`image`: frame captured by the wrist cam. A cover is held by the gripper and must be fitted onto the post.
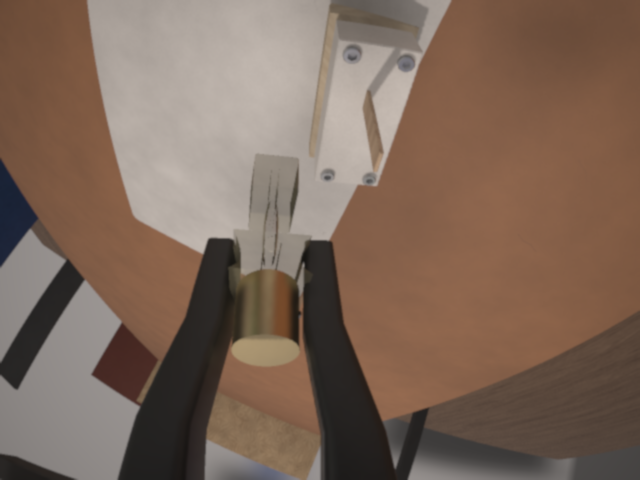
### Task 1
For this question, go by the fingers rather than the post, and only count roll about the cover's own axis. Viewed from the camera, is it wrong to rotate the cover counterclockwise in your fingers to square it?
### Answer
No
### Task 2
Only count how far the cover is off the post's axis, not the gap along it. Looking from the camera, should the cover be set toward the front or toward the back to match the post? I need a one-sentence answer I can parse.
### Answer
It should be set toward the back.
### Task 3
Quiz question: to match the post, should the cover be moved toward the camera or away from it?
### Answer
Away from it
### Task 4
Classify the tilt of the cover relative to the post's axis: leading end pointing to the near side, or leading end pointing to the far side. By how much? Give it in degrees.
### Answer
Near side, 0.1°
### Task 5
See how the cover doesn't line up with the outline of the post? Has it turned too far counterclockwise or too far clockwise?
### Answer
clockwise
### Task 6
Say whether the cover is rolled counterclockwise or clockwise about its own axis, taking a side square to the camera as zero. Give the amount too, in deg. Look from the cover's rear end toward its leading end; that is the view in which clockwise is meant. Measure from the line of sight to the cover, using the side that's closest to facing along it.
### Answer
Clockwise, 2.6°
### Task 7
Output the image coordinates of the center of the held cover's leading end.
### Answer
[273, 179]
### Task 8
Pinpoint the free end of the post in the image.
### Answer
[378, 163]
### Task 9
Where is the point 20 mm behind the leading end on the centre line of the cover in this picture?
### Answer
[270, 237]
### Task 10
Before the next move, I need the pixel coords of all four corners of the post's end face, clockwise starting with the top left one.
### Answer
[379, 152], [384, 153], [377, 173], [373, 172]
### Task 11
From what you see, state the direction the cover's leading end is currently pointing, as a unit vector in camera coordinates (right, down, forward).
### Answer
[-0.03, -0.83, 0.56]
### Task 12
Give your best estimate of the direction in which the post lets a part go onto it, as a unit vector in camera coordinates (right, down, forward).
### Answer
[-0.01, -0.83, 0.56]
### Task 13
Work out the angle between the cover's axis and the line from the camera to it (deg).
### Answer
46.3°
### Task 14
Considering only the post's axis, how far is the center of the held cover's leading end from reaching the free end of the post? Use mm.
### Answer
12 mm
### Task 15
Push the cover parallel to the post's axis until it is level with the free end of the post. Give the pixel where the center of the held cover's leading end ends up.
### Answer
[276, 151]
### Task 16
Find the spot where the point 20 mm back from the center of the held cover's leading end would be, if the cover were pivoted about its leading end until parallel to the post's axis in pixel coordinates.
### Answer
[268, 237]
